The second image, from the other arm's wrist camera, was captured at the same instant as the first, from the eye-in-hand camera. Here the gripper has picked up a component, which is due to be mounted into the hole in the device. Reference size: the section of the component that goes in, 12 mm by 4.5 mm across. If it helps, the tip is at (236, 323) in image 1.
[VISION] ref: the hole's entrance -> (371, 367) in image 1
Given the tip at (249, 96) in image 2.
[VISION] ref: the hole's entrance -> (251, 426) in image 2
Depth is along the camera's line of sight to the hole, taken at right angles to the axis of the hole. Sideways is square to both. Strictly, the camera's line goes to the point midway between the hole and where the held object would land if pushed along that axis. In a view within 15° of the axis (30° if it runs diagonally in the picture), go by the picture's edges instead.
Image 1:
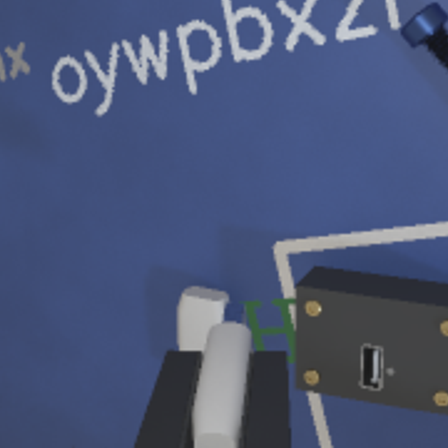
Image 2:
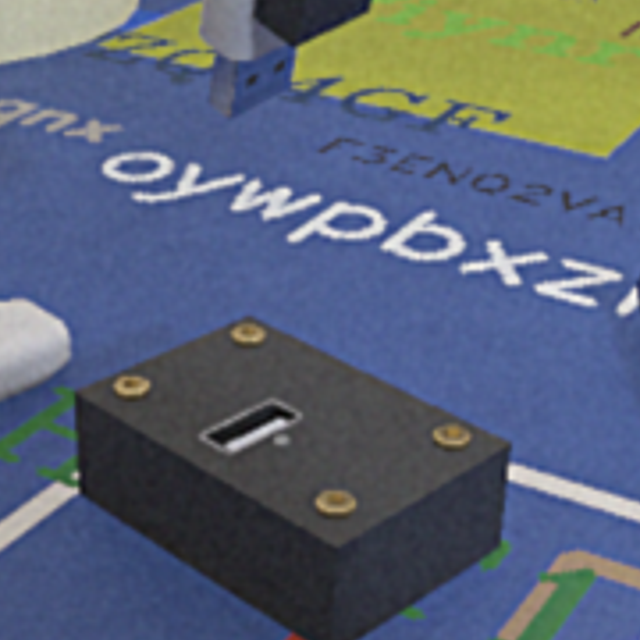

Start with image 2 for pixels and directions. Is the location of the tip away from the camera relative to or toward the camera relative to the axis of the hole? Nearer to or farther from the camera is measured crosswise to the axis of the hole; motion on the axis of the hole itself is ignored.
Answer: away
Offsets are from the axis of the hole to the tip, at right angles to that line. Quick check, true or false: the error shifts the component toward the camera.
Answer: False
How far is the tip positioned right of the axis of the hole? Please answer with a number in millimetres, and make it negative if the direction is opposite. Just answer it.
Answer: -0.8
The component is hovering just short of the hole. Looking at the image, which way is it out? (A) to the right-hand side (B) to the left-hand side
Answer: B
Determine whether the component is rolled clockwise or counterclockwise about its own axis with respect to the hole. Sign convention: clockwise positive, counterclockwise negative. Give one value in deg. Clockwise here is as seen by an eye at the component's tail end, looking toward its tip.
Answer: 0.0
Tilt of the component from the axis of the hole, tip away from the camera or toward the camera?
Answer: away
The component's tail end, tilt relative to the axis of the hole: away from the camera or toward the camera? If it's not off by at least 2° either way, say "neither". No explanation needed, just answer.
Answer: toward
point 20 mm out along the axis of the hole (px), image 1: (351, 403)
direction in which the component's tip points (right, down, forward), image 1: [-0.05, -0.43, 0.90]
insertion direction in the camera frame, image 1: [0.27, -0.26, 0.93]
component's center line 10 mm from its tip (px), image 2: (258, 40)
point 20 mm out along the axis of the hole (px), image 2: (253, 287)
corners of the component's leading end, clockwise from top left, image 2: (206, 103), (269, 72), (291, 89), (228, 121)
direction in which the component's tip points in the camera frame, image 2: [-0.10, 0.72, 0.69]
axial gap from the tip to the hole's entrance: 32.3 mm
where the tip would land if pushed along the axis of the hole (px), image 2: (247, 303)
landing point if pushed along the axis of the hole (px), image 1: (285, 276)
